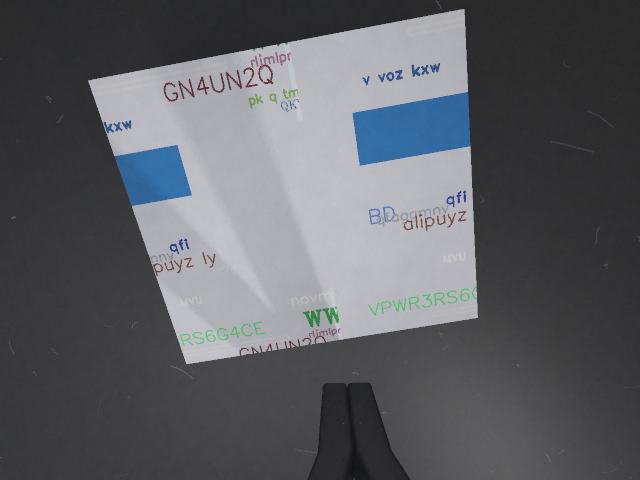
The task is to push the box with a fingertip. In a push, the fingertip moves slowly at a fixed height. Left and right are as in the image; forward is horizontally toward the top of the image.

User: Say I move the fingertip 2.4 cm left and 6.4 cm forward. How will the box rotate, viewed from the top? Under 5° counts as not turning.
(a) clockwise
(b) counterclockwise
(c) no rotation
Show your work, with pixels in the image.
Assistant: The push goes from (346, 399) to (259, 207).
In the image, it goes mostly up.
The center of mass is at (306, 192). Projected to the push's height, it's at (305, 202).
The push's line passes left of the center of mass.
Pushing up, left of the center of mass, turns it clockwise.
Answer: a

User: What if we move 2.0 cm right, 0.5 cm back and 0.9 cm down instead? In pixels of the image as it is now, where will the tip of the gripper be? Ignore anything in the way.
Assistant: (401, 393)

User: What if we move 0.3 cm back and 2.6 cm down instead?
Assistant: (340, 357)
